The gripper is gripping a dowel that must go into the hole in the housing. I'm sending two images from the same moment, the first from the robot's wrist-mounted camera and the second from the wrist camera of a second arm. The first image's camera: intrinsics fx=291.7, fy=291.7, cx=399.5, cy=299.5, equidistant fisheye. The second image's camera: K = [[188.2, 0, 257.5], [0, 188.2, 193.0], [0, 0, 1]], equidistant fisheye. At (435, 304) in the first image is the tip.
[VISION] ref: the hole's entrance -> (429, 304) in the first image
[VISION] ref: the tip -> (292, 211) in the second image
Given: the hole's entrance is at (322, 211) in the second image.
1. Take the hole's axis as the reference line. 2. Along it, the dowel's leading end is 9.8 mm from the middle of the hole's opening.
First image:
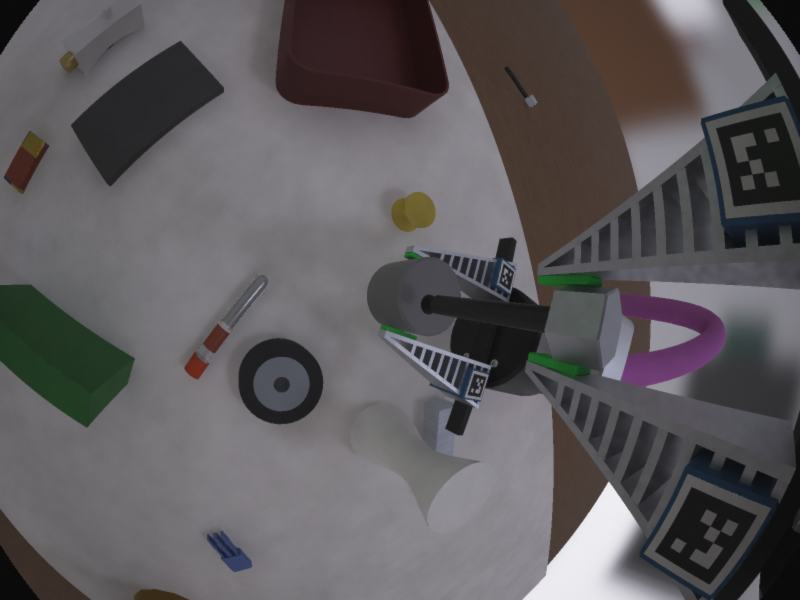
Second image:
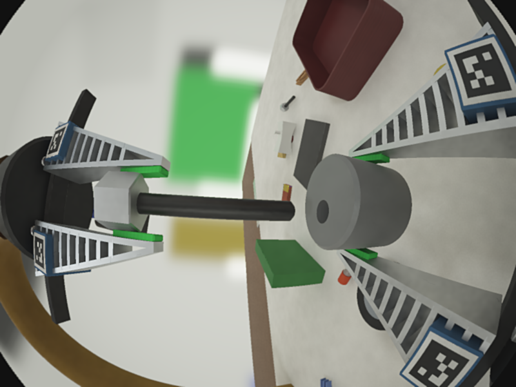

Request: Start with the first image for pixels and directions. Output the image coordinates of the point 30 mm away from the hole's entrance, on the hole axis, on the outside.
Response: (482, 307)

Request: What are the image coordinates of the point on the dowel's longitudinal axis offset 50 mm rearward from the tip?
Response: (555, 320)

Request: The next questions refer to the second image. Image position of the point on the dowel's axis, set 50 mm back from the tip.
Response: (145, 203)

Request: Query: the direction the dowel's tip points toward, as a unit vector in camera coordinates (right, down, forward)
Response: [0.97, 0.06, 0.23]

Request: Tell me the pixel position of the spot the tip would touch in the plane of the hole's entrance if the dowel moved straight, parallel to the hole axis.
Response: (316, 212)

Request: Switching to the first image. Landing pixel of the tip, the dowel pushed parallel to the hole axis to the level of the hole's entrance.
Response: (420, 303)

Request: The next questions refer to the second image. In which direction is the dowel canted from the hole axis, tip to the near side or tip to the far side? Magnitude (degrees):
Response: far side, 1.5 degrees

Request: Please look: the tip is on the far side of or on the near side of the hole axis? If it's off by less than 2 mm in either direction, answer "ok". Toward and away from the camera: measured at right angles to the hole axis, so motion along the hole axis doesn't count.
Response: far side

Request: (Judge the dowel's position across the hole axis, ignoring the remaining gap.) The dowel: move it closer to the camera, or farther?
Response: Closer

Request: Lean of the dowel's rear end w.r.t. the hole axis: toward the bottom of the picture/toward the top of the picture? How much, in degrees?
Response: down, 2.5 degrees

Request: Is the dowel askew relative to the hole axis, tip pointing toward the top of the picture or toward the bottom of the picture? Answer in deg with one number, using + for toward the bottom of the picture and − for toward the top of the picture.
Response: -2.5
